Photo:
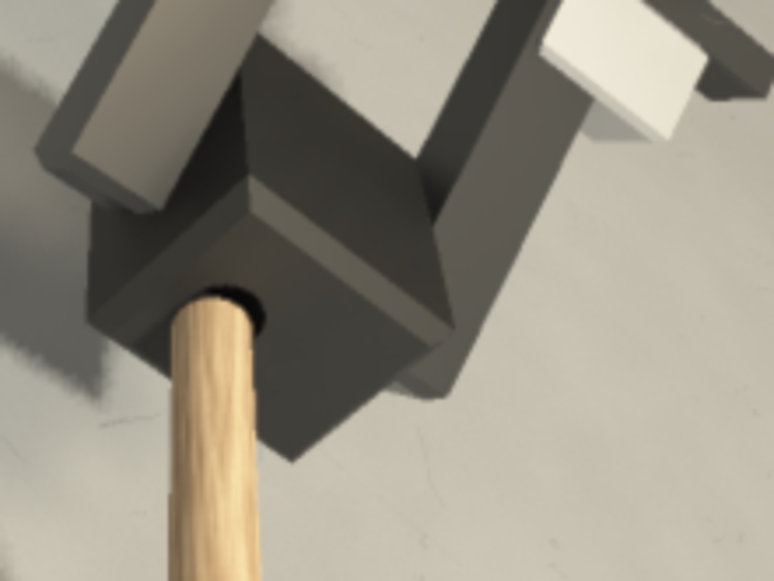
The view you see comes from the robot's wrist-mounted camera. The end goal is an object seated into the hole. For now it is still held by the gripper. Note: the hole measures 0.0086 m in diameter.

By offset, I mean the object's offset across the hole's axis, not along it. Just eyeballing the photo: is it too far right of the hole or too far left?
It's too far left.
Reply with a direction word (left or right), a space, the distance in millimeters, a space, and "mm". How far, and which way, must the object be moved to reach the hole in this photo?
right 1.3 mm
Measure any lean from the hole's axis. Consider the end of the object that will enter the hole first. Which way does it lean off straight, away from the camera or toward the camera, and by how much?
Away from the camera, 2°
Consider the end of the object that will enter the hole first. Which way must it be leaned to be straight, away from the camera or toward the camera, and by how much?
Toward the camera, 2°
